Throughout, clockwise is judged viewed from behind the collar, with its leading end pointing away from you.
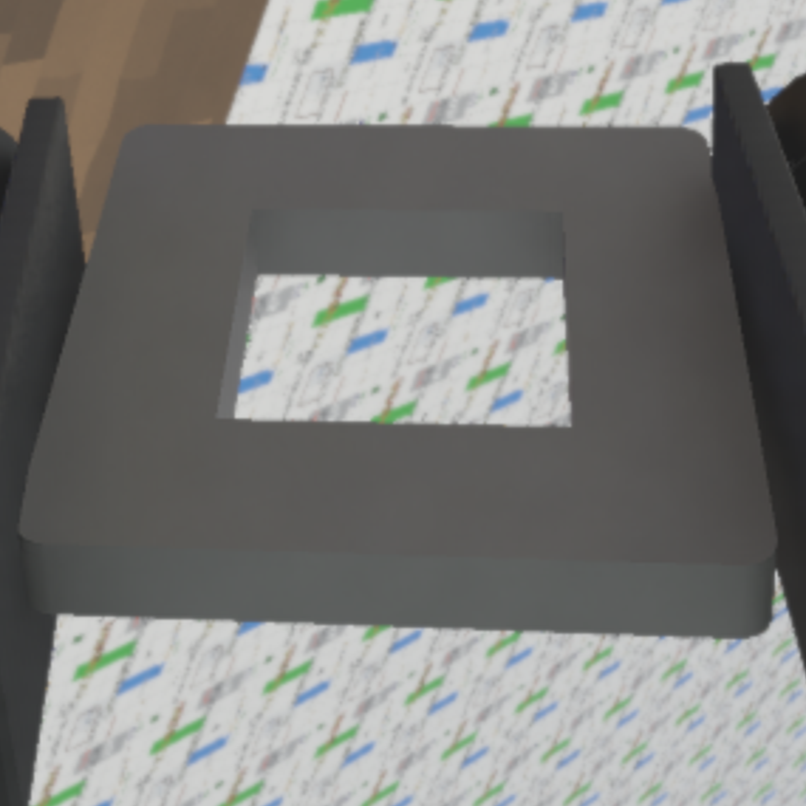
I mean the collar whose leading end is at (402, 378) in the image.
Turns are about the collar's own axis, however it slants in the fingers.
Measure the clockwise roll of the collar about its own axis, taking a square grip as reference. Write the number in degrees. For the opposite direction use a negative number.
4.3
